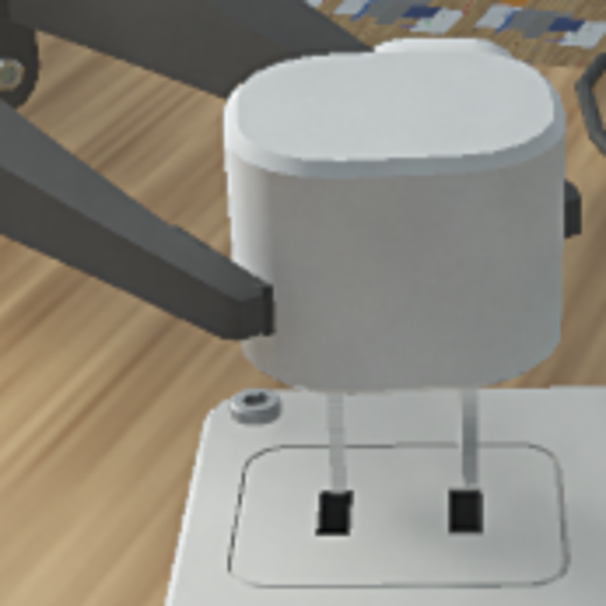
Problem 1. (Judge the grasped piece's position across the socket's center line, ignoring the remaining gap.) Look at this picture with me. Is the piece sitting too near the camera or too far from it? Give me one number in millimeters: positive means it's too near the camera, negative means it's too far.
-3 mm

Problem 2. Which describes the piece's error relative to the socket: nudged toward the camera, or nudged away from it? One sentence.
It's nudged away from the camera.

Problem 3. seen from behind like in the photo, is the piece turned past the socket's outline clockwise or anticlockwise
anticlockwise

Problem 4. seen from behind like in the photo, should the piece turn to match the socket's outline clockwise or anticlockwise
clockwise

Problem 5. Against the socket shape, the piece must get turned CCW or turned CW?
CW

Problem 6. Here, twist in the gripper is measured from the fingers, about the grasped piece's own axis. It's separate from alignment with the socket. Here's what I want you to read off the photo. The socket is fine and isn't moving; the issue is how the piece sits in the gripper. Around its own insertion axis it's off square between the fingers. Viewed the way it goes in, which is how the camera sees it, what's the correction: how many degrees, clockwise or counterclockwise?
32 degrees counterclockwise

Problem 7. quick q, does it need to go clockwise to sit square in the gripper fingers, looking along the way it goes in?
no

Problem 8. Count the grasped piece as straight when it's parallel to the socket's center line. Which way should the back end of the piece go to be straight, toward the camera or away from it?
Away from the camera, by 3°.

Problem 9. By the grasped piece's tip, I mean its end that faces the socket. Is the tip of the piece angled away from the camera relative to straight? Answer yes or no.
yes

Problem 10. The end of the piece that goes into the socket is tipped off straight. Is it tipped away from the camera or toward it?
away
